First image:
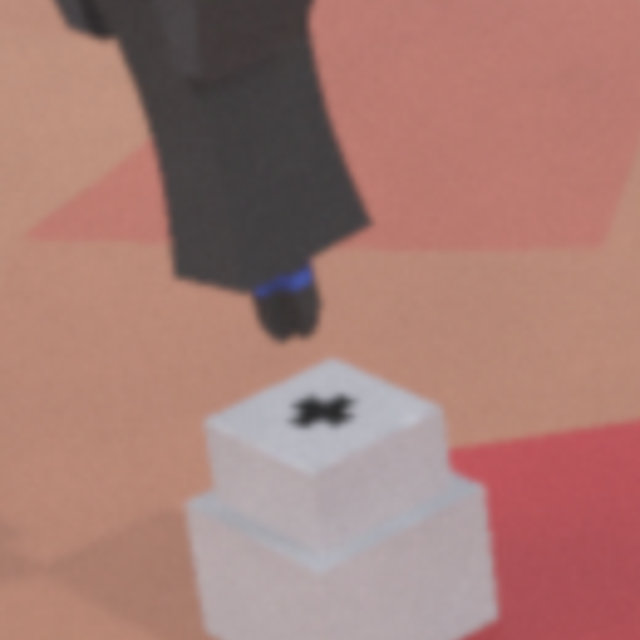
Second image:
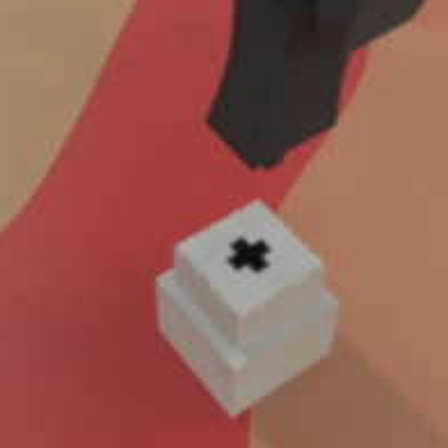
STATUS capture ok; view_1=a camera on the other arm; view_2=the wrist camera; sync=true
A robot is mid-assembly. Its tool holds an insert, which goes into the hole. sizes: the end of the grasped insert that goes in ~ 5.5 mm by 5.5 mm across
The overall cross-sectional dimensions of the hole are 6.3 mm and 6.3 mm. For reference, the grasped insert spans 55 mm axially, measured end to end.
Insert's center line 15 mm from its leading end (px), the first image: (250, 165)
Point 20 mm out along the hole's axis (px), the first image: (294, 200)
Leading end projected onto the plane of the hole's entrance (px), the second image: (257, 215)

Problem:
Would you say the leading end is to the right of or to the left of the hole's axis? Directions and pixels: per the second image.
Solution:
Right

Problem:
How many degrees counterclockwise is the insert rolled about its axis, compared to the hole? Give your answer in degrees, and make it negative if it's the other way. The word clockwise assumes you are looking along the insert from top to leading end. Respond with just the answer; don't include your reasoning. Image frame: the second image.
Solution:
2
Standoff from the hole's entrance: 11 mm
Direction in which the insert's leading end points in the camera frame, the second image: [-0.12, 0.59, 0.80]
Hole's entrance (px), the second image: (249, 254)

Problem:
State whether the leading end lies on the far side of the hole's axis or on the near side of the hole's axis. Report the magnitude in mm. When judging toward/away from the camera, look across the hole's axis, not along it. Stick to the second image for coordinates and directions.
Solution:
7 mm to the far side

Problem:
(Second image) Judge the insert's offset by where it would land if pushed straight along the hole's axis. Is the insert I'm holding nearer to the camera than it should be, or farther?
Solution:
It's farther than it should be.
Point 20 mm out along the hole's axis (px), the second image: (256, 153)
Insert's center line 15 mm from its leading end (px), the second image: (282, 81)
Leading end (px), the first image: (295, 332)
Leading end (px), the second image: (261, 160)
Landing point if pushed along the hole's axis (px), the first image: (312, 452)

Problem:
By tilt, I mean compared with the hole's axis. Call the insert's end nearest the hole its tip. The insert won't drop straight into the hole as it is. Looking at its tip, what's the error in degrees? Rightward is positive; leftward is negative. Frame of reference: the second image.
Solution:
-7°

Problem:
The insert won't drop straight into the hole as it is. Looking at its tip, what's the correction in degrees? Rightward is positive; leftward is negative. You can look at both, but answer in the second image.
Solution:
+7°
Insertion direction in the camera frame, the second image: [-0.01, 0.65, 0.76]
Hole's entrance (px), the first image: (322, 411)
